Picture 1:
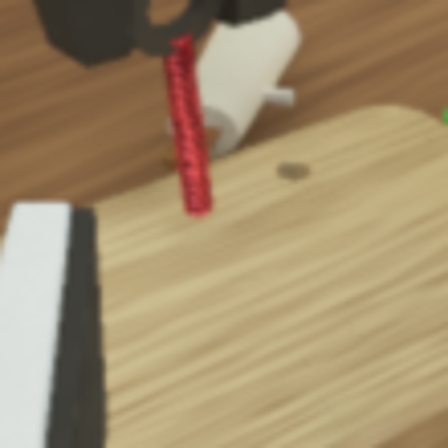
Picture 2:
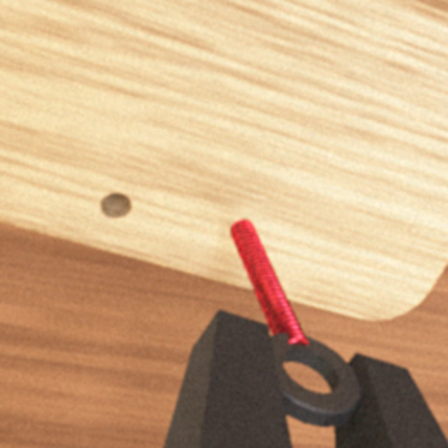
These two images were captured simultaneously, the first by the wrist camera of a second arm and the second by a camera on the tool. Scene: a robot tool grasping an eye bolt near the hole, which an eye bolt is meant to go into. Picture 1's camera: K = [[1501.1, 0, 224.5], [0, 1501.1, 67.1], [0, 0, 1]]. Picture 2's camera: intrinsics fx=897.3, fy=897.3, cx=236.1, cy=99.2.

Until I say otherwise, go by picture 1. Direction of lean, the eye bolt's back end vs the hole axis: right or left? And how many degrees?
left, 6°
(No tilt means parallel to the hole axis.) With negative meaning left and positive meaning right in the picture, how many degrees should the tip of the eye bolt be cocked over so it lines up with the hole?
-6°
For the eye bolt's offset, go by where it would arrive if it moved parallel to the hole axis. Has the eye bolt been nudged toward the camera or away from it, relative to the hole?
Toward it
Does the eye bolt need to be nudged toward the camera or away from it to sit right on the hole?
Away from it
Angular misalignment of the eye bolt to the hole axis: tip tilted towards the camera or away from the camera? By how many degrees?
away, 8°
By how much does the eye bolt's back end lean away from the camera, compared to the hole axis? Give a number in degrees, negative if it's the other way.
-8
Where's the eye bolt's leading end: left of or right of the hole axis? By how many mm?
left, 12.1 mm
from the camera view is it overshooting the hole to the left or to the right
to the left
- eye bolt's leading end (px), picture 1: (198, 207)
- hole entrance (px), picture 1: (292, 170)
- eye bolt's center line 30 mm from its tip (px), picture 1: (172, 8)
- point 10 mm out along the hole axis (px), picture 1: (295, 105)
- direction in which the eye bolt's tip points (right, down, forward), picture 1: [0.09, 0.81, 0.58]
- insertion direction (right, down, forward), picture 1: [-0.01, 0.89, 0.46]
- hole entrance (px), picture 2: (115, 206)
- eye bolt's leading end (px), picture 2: (241, 228)
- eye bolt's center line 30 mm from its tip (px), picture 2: (303, 369)
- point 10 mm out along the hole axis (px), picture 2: (113, 246)
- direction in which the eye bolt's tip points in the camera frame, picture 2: [-0.25, -0.47, 0.85]
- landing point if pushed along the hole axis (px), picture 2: (239, 216)
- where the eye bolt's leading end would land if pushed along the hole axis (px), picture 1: (198, 230)
